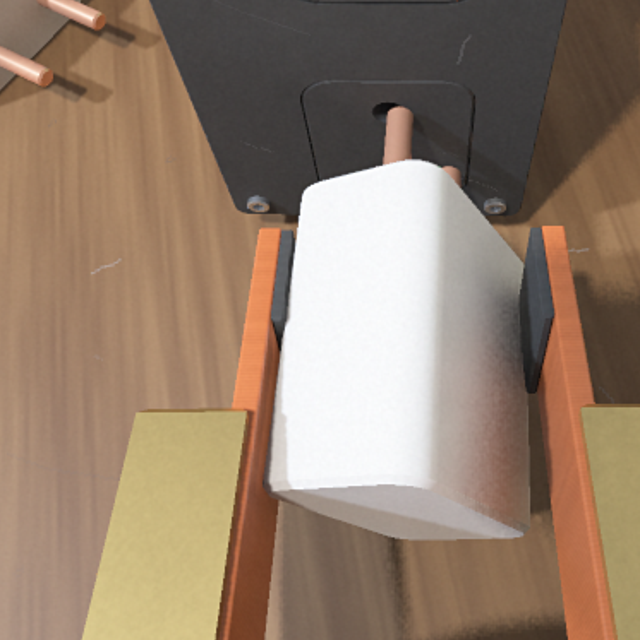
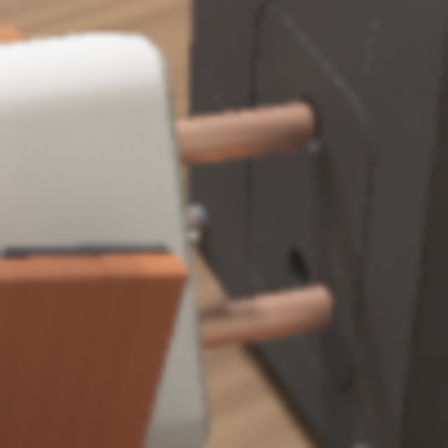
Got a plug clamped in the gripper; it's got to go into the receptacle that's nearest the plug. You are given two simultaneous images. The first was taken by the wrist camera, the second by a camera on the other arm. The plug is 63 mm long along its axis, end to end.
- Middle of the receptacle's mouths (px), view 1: [390, 144]
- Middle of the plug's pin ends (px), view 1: [425, 143]
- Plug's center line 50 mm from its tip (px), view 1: [411, 423]
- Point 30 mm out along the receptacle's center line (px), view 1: [385, 297]
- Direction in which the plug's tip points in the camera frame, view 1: [0.05, -0.87, 0.49]
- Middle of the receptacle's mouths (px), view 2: [304, 200]
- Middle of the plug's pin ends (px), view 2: [319, 217]
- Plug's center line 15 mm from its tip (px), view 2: [182, 239]
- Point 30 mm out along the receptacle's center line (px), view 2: [34, 254]
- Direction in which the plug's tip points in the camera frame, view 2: [0.91, -0.20, 0.35]
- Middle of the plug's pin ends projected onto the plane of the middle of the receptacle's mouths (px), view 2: [330, 215]
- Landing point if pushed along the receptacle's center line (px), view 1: [426, 137]

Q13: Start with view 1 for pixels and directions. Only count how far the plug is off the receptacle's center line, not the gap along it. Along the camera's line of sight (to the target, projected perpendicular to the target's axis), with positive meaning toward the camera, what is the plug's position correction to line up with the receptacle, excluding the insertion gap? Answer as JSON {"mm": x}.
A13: {"mm": -2}

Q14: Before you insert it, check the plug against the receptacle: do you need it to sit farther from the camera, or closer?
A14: Farther

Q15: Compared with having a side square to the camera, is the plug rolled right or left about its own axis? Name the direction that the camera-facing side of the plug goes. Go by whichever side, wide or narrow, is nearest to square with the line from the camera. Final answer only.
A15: Left

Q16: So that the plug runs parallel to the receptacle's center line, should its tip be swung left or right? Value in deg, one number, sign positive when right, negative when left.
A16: -2

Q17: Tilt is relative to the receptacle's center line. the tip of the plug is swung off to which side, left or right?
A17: right

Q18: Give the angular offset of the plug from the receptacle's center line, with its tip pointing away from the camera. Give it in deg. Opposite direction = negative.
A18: 1

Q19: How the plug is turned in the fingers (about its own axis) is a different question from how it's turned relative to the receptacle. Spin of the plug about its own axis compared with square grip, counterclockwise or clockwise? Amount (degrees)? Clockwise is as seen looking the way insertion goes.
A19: Counterclockwise, 27°

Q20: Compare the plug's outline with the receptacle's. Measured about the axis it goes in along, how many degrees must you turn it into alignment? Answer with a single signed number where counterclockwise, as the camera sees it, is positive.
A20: -27 degrees

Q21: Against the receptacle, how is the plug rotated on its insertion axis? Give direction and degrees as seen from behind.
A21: Anticlockwise 27°

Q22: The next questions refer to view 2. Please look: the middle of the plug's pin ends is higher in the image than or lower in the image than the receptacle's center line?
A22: Lower

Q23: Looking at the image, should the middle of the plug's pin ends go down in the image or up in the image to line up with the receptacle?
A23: Up
